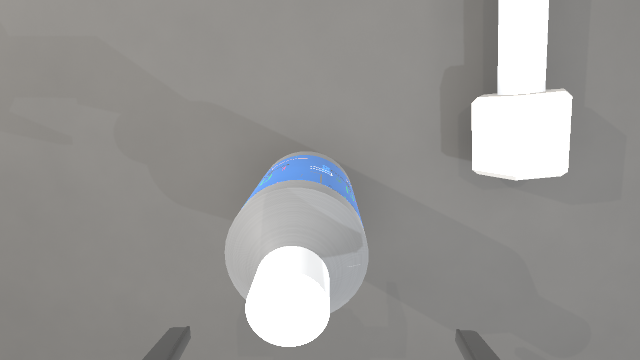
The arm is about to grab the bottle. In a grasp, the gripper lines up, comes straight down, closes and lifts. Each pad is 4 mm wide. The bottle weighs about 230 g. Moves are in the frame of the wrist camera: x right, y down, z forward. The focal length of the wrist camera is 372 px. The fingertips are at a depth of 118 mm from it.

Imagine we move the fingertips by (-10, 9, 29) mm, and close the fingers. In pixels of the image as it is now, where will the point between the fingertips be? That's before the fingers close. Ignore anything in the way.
(296, 327)

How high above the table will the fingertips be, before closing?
114 mm

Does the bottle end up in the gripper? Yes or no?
No
